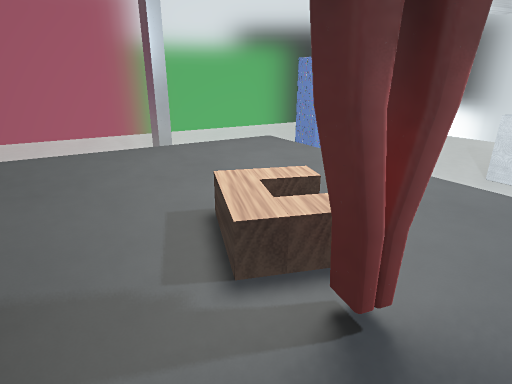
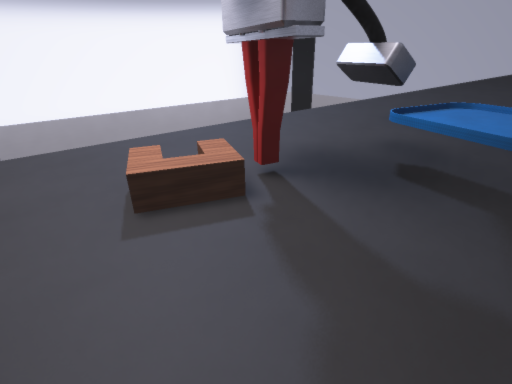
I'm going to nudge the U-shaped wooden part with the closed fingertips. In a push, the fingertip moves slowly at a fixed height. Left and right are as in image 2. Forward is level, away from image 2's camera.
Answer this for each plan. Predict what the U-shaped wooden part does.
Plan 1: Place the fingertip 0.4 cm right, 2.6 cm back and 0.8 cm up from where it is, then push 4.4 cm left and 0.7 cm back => It slides along with almost no turn.
